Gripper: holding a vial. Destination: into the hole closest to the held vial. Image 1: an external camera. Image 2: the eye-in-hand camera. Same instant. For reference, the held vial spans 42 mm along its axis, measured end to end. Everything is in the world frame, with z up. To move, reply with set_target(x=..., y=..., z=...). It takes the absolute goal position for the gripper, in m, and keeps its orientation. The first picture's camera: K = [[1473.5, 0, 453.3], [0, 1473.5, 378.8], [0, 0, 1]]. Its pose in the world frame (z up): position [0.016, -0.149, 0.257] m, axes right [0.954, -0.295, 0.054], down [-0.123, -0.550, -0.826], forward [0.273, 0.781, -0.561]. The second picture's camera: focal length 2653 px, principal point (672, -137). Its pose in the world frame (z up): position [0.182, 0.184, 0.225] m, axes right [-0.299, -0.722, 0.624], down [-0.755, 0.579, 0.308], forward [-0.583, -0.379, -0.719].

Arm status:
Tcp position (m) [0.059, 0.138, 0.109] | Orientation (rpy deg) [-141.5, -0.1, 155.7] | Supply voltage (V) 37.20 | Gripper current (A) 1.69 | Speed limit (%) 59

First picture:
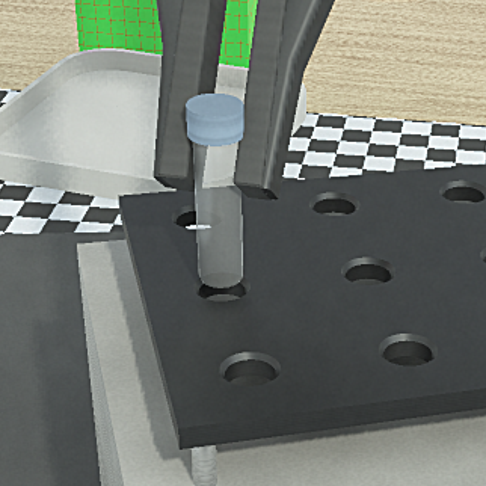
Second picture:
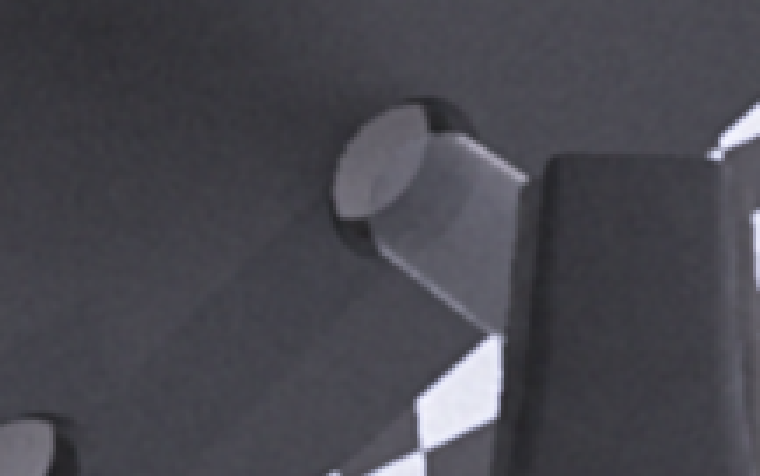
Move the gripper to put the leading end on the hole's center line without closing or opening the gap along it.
set_target(x=0.059, y=0.138, z=0.109)

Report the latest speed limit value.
59%
